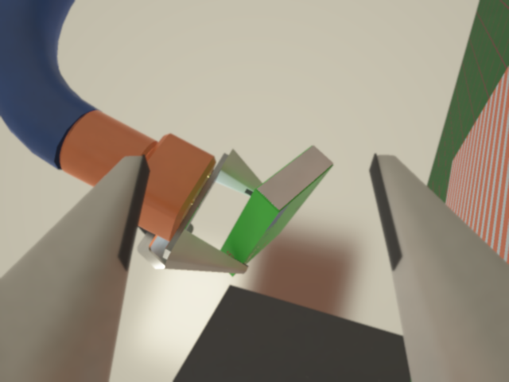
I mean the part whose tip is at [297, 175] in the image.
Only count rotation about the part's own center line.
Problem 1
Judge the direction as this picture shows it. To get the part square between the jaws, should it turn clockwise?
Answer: No
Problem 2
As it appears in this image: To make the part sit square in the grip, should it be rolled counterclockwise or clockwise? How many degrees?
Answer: Counterclockwise, 21 degrees
